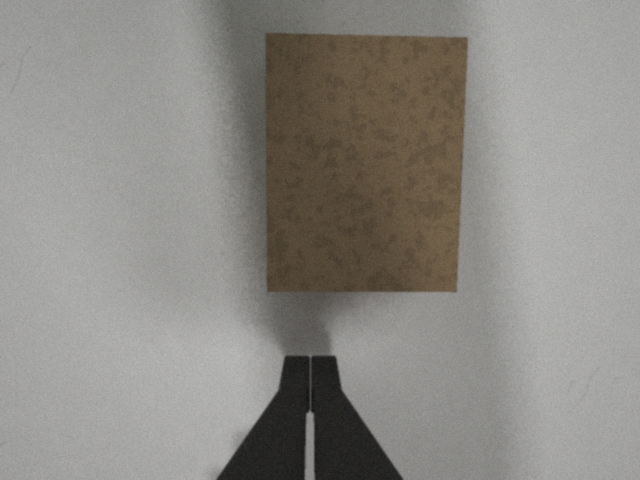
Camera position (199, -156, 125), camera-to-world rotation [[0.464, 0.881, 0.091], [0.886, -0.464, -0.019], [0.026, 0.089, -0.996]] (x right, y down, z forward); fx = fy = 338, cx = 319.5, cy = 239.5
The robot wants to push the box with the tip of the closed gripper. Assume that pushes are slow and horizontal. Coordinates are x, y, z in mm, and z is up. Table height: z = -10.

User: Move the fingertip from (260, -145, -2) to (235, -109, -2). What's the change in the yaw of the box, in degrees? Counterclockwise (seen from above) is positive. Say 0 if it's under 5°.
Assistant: 22

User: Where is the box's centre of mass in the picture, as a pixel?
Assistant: (359, 171)
